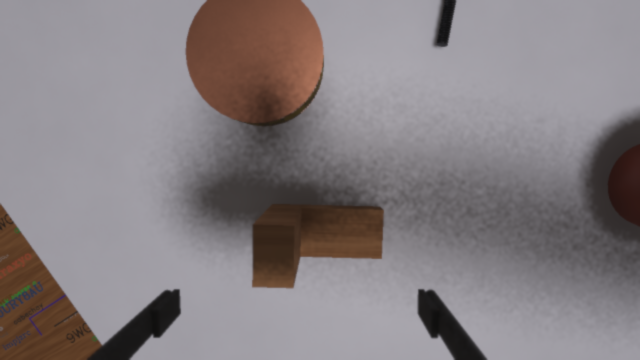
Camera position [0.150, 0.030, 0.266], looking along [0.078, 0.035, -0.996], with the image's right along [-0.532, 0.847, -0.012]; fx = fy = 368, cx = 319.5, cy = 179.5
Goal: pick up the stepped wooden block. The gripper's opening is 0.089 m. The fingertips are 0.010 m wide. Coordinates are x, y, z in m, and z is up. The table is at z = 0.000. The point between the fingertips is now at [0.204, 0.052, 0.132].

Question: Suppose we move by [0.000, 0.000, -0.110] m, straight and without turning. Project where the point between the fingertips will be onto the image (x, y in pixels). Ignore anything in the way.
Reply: [310, 233]

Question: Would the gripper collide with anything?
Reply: No
